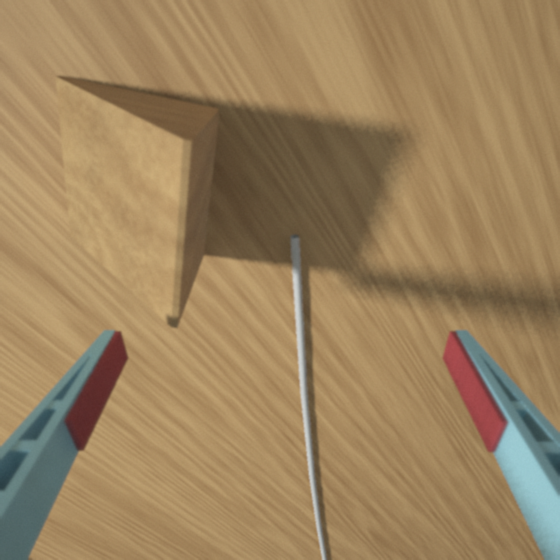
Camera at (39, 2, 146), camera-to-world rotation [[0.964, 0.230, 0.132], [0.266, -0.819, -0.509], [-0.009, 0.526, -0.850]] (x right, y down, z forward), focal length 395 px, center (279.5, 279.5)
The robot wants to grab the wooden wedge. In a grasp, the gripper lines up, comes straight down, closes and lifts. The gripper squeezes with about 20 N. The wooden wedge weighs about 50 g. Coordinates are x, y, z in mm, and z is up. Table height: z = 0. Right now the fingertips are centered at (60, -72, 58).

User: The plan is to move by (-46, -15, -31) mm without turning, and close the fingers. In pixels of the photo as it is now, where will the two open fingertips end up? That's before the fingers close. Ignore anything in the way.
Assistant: (23, 292) and (279, 291)

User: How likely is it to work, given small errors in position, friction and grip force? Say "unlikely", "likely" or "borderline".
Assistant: unlikely

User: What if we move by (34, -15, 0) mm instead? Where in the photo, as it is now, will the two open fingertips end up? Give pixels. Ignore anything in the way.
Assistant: (228, 399) and (518, 400)

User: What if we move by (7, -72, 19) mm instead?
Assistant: (113, 537) and (383, 538)

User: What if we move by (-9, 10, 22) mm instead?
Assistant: (58, 366) and (463, 367)

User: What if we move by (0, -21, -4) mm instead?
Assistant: (125, 383) and (410, 383)

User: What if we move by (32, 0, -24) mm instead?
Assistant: (238, 318) and (502, 318)
